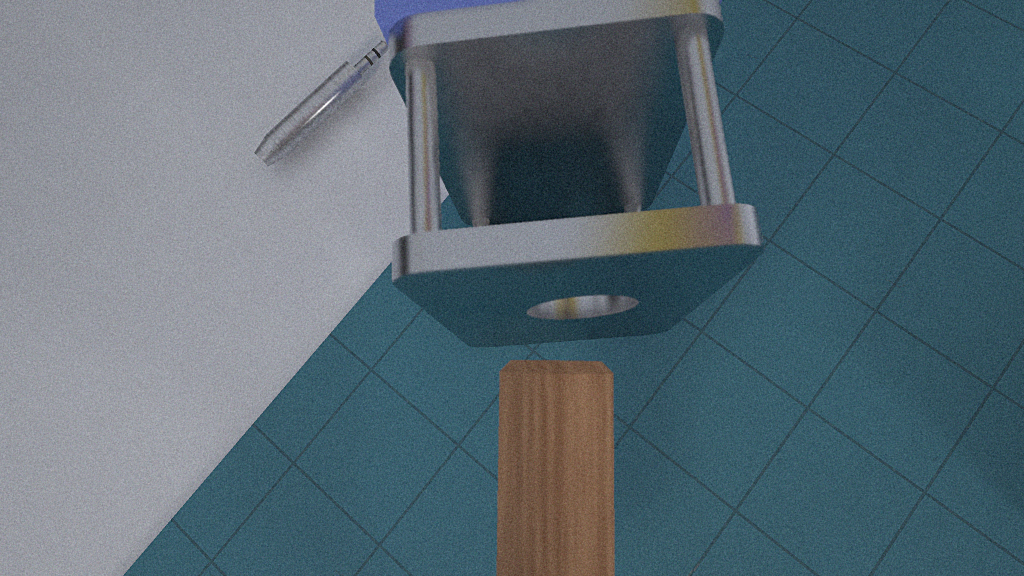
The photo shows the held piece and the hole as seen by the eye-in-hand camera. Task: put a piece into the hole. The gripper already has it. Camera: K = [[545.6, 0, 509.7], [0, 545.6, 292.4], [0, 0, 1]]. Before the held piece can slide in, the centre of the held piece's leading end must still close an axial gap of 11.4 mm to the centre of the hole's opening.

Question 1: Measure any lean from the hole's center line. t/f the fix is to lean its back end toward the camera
true
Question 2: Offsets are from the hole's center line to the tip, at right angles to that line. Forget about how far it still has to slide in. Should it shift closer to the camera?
No
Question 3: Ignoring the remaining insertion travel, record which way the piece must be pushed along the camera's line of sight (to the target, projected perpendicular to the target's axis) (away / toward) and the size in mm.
Away, 11 mm
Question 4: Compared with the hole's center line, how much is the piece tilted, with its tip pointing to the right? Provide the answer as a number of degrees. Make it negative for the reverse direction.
5
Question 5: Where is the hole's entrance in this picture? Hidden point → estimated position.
(582, 308)
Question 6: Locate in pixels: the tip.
(555, 360)
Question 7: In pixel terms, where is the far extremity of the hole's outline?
(581, 318)
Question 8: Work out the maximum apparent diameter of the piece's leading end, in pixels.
91 px
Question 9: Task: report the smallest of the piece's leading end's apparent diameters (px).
1 px
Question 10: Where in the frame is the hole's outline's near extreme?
(582, 296)
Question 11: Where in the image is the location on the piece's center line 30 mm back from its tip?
(555, 532)
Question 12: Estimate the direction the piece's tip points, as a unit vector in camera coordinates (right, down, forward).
[0.01, -0.99, 0.11]
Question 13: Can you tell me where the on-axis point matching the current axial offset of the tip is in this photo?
(587, 364)
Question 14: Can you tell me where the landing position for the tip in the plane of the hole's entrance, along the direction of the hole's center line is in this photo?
(550, 299)
